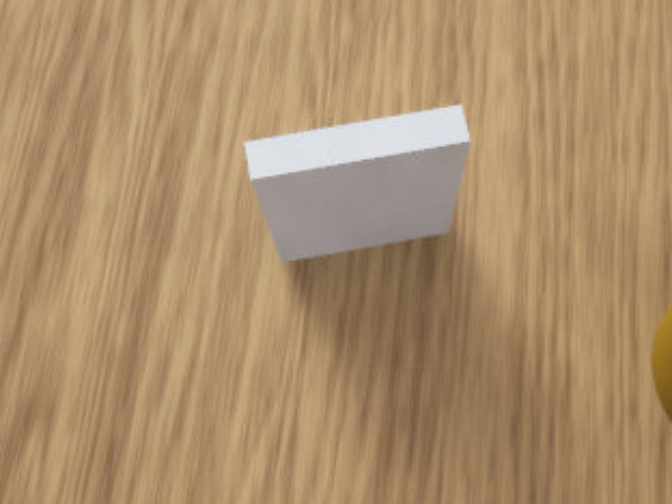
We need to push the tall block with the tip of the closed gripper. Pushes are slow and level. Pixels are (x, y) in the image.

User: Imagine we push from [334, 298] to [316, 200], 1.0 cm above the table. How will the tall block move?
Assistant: It slides, and turns clockwise by about 40° (seen from above).
